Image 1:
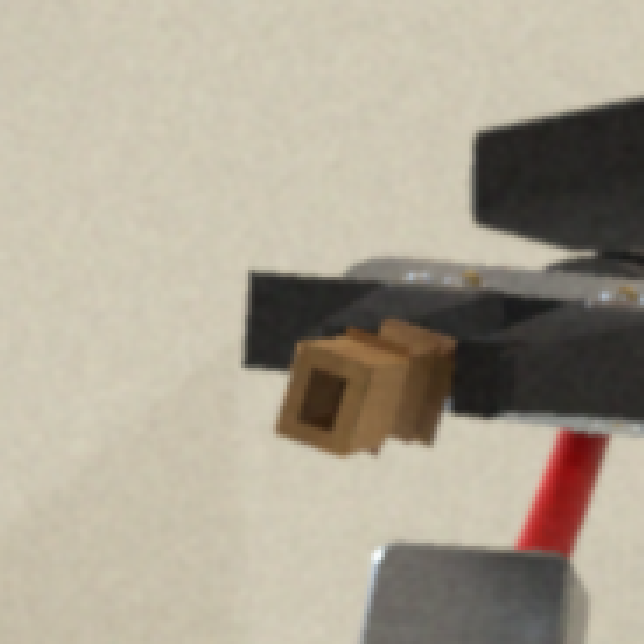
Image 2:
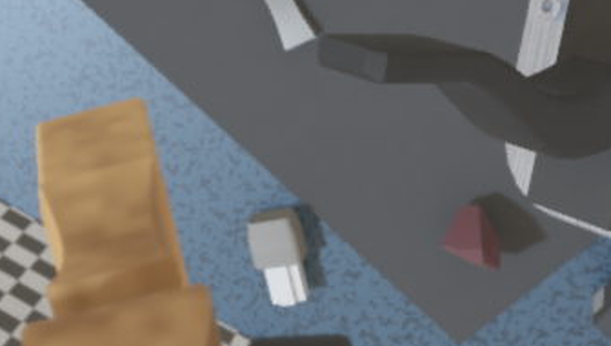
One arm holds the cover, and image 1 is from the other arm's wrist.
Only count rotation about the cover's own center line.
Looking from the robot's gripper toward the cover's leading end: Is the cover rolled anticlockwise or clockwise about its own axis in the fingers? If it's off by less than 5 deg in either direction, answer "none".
anticlockwise
